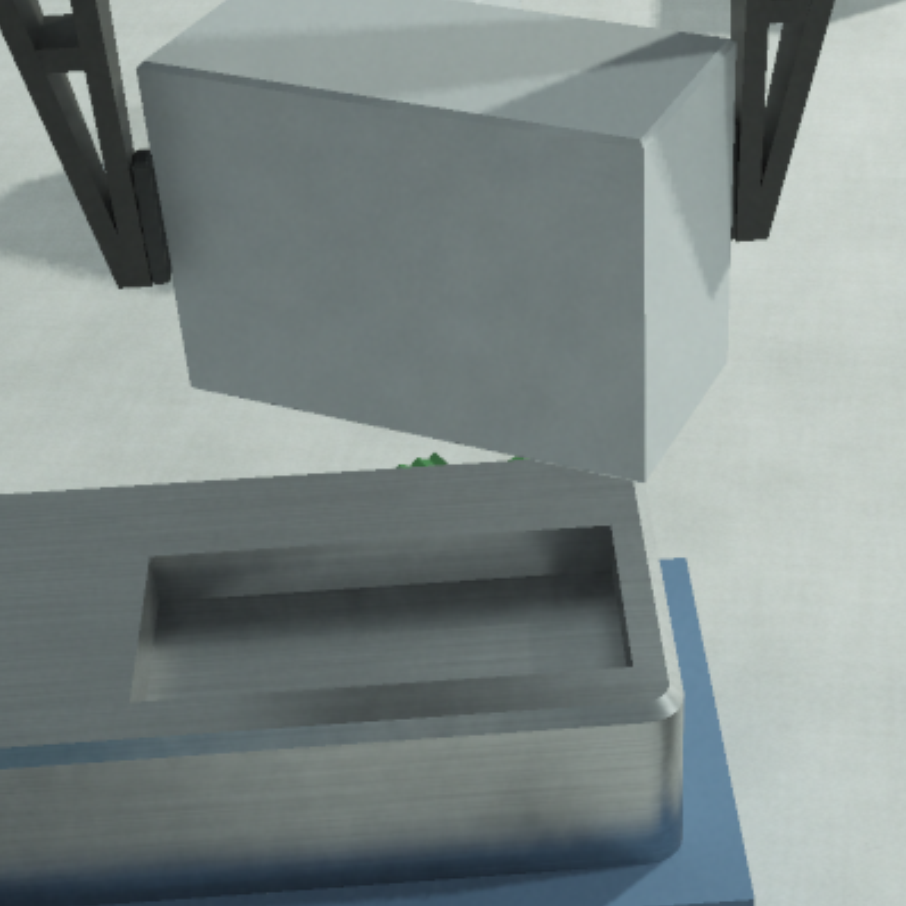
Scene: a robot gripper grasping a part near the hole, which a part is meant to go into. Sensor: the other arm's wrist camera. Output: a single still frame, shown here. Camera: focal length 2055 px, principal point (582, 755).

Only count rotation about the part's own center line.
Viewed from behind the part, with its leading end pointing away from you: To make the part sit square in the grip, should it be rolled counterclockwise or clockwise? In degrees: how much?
29 degrees counterclockwise

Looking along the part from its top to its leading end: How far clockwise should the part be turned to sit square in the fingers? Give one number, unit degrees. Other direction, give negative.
-29

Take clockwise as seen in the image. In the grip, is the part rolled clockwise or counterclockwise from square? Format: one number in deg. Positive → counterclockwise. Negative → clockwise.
-29
